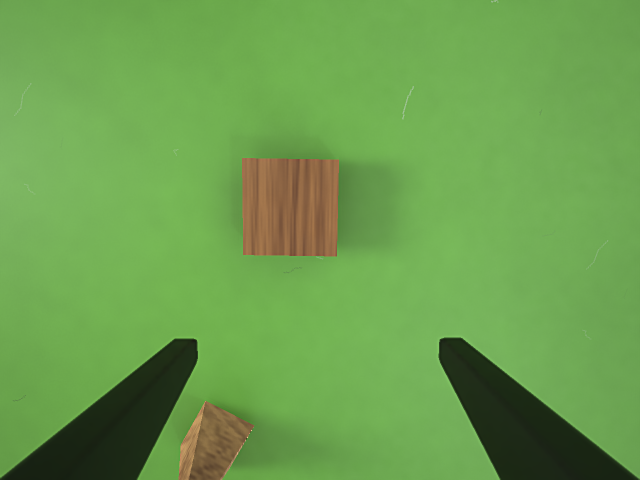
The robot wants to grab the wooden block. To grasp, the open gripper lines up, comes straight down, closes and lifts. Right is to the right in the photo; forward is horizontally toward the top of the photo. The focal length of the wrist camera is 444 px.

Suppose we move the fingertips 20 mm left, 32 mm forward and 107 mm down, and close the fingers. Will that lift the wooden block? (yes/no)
yes

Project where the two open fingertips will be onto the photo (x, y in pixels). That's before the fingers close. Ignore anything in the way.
(211, 207) and (347, 207)

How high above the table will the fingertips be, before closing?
15 mm

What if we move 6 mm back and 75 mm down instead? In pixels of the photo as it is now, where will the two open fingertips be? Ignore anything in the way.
(241, 295) and (394, 295)

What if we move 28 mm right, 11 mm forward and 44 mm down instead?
(299, 275) and (482, 275)
